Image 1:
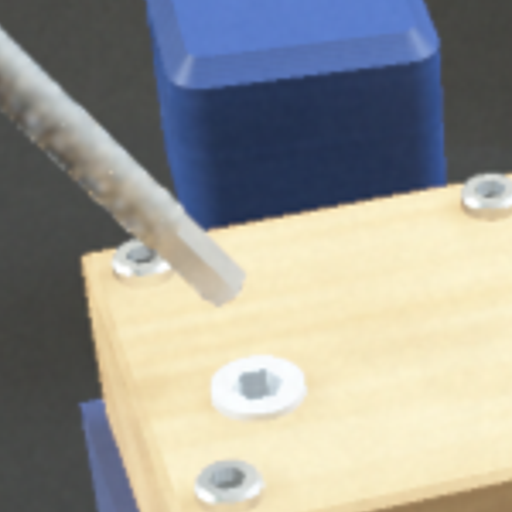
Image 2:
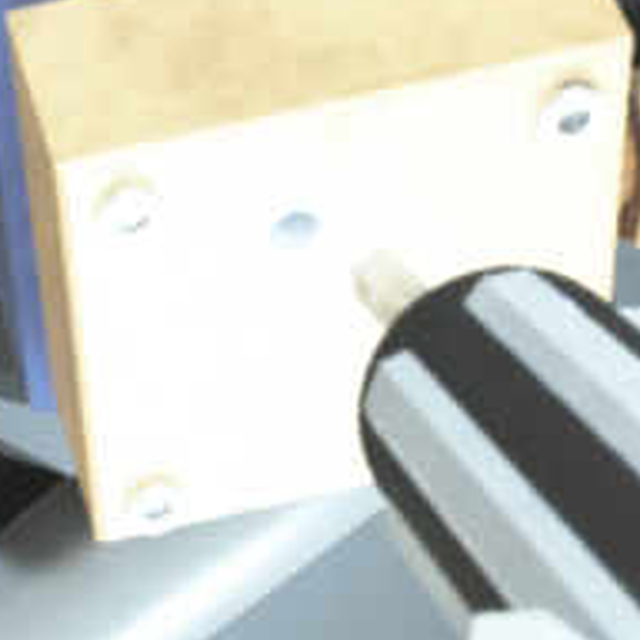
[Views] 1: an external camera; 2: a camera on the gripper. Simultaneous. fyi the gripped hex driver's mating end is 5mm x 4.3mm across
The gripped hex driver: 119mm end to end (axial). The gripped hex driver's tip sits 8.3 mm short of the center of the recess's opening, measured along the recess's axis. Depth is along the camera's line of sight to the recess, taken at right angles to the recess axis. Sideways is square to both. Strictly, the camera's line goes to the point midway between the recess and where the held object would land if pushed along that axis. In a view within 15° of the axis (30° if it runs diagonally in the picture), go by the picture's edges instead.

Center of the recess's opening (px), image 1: (257, 384)
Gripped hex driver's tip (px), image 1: (227, 288)
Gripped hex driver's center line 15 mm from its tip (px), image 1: (129, 194)
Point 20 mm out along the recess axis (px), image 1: (237, 209)
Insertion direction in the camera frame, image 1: [-0.02, 0.74, 0.67]
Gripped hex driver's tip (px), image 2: (376, 276)
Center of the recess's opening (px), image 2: (294, 230)
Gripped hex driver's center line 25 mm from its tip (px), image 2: (440, 344)
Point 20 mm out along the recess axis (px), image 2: (358, 396)
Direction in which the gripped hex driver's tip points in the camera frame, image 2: [-0.03, -0.35, 0.94]
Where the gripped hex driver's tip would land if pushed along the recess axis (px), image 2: (349, 209)
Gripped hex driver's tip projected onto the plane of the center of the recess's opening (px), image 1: (235, 358)
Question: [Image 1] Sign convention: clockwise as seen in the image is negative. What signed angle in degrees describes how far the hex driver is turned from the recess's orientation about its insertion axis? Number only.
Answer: -7.2
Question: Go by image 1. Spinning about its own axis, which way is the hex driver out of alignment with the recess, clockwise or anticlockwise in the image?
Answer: It's out clockwise.
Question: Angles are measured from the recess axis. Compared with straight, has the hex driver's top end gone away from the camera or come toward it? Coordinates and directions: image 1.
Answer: Toward
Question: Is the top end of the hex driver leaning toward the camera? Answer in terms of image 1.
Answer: Yes
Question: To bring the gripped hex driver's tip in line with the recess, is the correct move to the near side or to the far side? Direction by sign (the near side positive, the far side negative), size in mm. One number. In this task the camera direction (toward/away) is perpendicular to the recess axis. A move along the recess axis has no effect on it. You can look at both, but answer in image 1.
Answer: +4.5
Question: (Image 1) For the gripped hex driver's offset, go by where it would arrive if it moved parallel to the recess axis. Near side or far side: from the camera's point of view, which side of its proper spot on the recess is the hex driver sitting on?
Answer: Far side
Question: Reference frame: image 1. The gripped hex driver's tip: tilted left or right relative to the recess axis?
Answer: Right
